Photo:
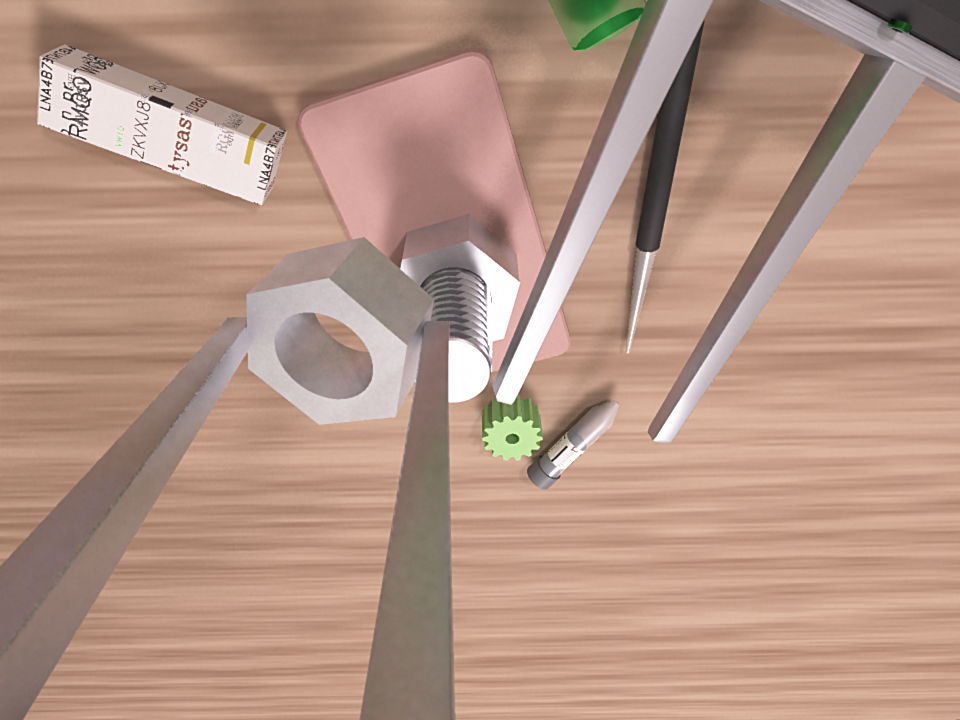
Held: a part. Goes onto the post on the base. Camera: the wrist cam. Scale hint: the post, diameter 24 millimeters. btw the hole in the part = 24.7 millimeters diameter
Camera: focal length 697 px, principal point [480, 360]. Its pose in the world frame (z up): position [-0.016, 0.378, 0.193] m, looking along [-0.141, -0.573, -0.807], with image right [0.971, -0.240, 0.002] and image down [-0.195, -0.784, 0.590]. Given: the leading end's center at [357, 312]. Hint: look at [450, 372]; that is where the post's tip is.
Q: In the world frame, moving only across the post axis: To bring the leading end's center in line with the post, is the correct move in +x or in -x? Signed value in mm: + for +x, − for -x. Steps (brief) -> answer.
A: Move right ≈ 27.1 mm, along [0.91, -0.41, 0.00]
Move away from the camera ≈ 20.0 mm, along [-0.41, -0.91, 0.00]
x: 27.1 × 0.91 + 20.0 × -0.41 = 16.5 mm
Final answer: 16.5

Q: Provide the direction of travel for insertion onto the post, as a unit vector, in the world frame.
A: [0.00, 0.00, -1.00]

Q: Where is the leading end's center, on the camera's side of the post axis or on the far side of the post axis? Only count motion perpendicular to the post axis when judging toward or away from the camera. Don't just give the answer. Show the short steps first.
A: Leading end at [357, 312], post at [450, 372]
Gap along the axis ≈ 6.8 mm
Pushed straight on, it lands at [360, 298]
Its miss has a component of 60.1 px towards the camera
Scale that way ≈ 3.0 px/mm
Offset = 60.1 / 3.0 = 20.0 mm
Final answer: Camera's side

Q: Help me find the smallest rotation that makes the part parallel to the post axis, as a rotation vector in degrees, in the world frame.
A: [3, 14, 0]

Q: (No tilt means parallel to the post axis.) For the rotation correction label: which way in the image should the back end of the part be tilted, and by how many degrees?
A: Right, 14°

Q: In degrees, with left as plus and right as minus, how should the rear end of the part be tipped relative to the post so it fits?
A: -14°

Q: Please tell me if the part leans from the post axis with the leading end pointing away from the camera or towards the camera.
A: Towards

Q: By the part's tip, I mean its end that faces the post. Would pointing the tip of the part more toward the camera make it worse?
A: Yes

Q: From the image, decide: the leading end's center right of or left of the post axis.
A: Left

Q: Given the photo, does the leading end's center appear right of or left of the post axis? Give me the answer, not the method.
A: Left

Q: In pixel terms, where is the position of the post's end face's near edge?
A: [456, 341]

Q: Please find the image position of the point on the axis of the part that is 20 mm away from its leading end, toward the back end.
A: [324, 356]

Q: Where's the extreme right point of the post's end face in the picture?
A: [488, 377]

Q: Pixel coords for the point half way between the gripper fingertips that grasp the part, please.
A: [340, 328]

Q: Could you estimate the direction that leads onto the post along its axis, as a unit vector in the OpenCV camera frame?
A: [0.00, -0.59, 0.81]

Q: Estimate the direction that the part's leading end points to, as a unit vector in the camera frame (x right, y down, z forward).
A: [0.25, -0.57, 0.78]

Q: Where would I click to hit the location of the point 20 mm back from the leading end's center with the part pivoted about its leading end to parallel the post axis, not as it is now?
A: [345, 358]
